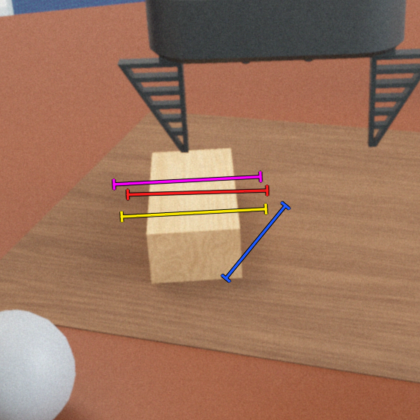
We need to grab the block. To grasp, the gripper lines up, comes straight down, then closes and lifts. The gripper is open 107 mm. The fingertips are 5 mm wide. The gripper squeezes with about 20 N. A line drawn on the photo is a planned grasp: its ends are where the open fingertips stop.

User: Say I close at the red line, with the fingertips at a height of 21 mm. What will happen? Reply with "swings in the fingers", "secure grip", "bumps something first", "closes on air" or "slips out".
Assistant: secure grip
